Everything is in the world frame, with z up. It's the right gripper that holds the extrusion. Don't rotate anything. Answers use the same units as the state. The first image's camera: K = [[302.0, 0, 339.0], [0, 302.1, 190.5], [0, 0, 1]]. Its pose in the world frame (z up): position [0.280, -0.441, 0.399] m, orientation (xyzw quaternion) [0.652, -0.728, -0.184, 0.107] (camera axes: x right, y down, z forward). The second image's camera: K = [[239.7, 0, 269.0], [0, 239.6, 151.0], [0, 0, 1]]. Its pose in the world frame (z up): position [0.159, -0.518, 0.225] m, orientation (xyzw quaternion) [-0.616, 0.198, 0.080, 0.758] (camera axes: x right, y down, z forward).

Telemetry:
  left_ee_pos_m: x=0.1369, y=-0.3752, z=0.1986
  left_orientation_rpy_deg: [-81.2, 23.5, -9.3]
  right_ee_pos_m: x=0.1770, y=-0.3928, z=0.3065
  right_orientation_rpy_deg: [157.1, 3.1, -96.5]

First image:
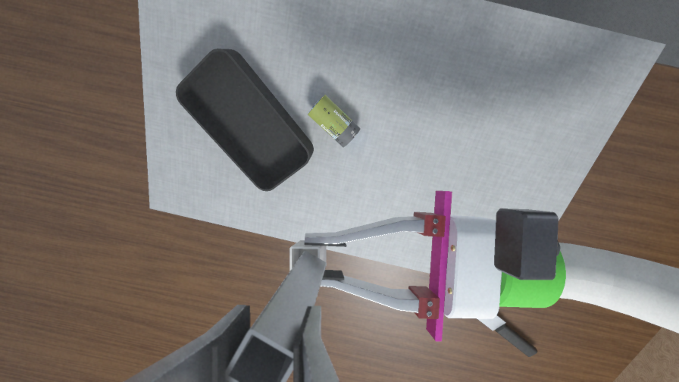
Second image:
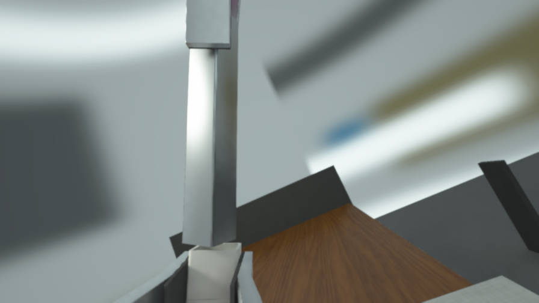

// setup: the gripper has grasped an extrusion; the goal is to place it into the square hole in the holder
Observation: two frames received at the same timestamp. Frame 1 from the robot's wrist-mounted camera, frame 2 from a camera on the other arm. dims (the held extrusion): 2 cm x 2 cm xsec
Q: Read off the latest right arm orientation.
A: [157.1, 3.1, -96.5]
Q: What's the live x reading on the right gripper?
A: 0.1770
